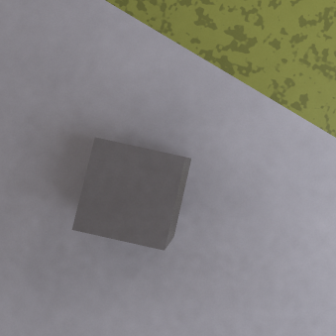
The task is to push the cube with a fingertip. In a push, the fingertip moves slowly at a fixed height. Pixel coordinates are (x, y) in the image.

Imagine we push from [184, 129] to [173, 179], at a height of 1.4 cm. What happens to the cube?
It slides, and turns clockwise by about 20° (seen from above).
